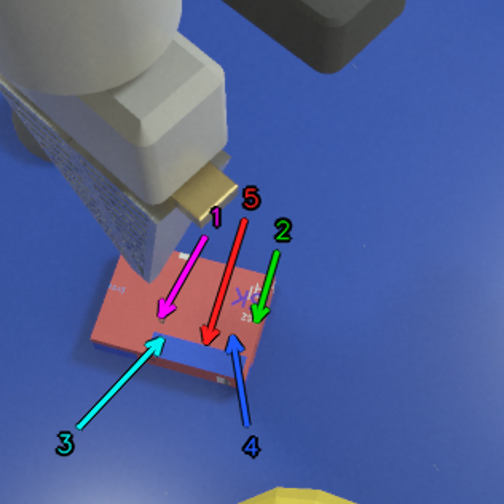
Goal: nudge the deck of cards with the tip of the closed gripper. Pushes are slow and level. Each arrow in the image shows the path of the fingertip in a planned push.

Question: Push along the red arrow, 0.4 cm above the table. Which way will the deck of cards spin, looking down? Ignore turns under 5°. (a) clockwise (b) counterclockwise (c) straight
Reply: a
